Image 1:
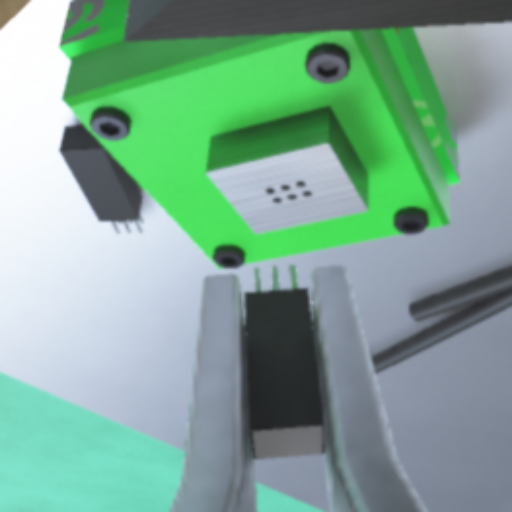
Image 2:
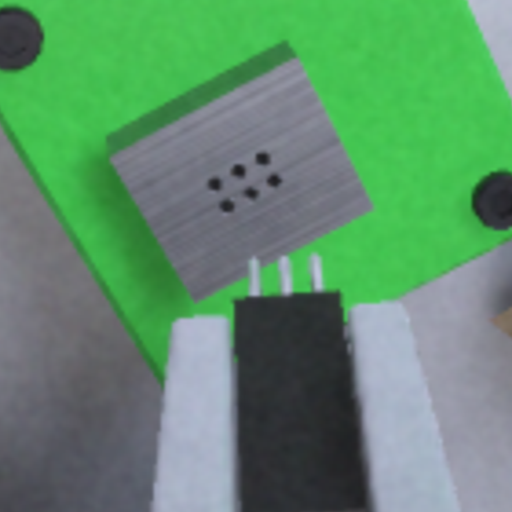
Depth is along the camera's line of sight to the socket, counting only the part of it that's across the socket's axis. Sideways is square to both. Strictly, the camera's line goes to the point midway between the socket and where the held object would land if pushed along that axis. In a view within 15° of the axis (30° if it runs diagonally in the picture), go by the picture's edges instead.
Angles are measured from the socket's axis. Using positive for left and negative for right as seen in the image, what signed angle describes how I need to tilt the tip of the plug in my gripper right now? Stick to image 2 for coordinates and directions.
12°

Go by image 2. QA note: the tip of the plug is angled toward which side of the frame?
Right

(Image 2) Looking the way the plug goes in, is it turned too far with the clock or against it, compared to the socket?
With it

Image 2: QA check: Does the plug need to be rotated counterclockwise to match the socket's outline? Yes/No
Yes

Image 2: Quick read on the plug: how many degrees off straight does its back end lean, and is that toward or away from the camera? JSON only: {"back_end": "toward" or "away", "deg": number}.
{"back_end": "away", "deg": 14}

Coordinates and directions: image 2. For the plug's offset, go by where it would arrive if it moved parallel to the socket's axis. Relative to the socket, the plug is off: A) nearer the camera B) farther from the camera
B

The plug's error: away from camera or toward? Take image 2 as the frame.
Away from the camera.
